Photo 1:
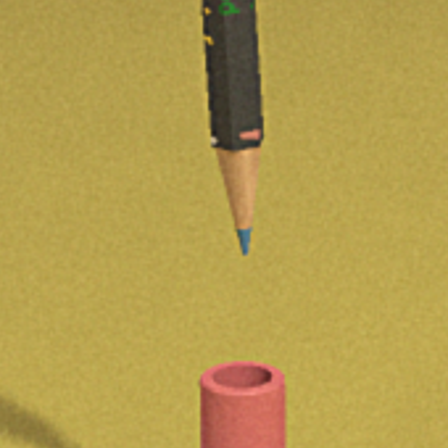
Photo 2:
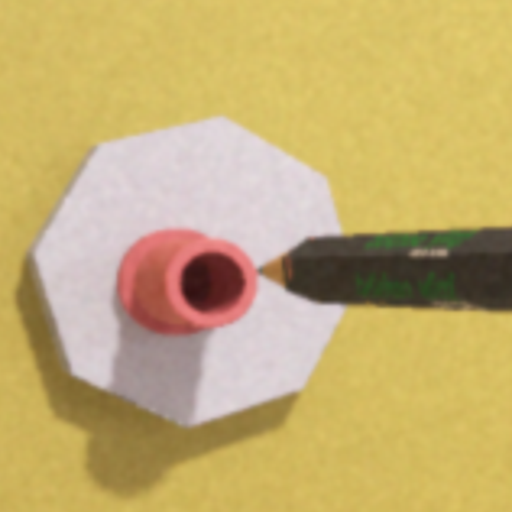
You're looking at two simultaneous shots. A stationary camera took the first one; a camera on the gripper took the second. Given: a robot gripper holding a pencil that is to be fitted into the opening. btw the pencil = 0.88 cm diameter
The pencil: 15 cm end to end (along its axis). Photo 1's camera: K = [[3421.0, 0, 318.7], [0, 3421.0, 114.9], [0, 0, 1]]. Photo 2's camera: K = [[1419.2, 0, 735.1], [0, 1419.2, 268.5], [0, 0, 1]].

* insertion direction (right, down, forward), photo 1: [0.01, 0.95, 0.32]
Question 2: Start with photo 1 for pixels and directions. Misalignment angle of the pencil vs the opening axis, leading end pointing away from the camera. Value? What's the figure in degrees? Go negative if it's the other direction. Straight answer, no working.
2.6
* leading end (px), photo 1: (245, 253)
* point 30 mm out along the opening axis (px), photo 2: (271, 284)
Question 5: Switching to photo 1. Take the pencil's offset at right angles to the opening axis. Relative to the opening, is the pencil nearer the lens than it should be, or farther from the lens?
Nearer
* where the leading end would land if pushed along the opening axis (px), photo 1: (247, 381)
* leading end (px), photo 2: (259, 270)
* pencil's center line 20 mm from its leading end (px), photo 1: (237, 136)
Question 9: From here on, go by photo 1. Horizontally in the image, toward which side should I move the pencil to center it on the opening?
The left.
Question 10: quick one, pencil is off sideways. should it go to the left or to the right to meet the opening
to the left
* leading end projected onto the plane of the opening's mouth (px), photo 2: (217, 270)
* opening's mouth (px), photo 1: (242, 376)
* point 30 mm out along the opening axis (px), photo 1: (239, 200)
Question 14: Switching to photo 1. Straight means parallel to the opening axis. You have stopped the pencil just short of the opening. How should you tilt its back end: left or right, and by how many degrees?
Right, 2.8°
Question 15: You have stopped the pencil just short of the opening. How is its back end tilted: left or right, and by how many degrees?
Left, 2.8°
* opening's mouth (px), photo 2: (212, 283)
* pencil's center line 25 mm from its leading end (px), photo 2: (330, 270)
